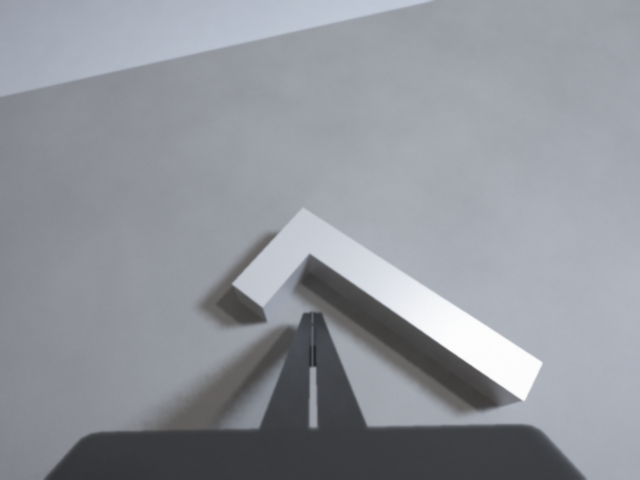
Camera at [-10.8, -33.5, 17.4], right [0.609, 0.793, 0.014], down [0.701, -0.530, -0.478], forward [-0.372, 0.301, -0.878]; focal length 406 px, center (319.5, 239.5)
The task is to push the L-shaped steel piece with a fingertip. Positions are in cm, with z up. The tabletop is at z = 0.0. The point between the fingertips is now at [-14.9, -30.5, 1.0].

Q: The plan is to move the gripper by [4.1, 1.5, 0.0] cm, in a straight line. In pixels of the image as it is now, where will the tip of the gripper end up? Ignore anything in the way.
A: [406, 380]

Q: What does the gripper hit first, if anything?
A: Nothing
